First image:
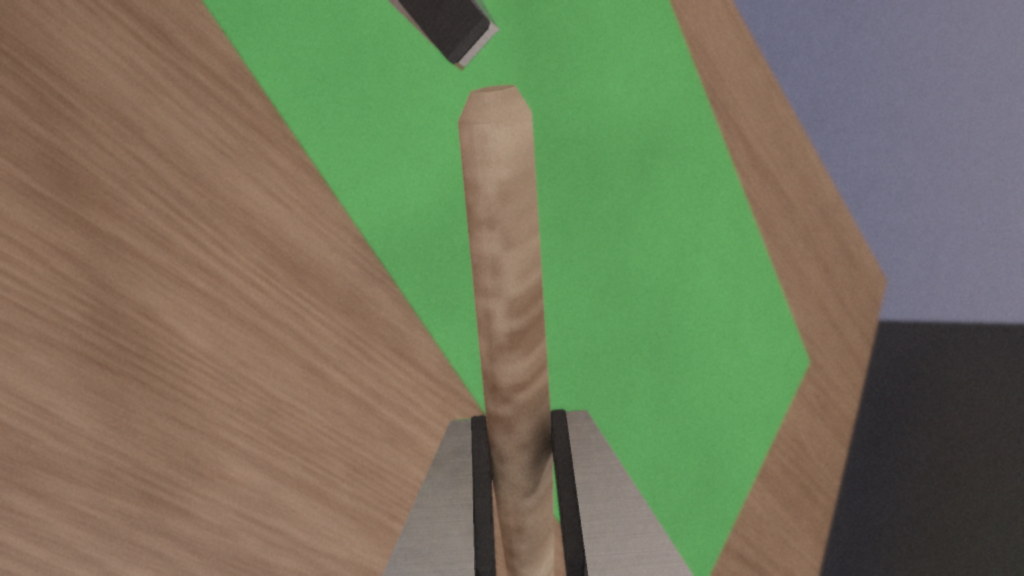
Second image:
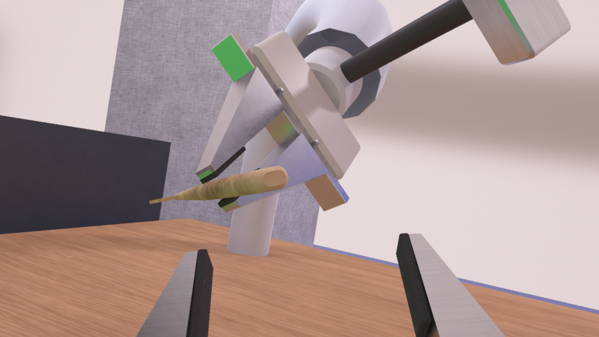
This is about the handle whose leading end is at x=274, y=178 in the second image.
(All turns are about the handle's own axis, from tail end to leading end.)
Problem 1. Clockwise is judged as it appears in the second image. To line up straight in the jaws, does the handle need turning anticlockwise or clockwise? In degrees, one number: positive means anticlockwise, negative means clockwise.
+26

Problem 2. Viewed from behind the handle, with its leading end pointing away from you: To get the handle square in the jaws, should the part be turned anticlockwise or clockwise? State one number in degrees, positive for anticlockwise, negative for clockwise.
-26

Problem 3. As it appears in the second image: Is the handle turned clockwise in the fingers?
Yes
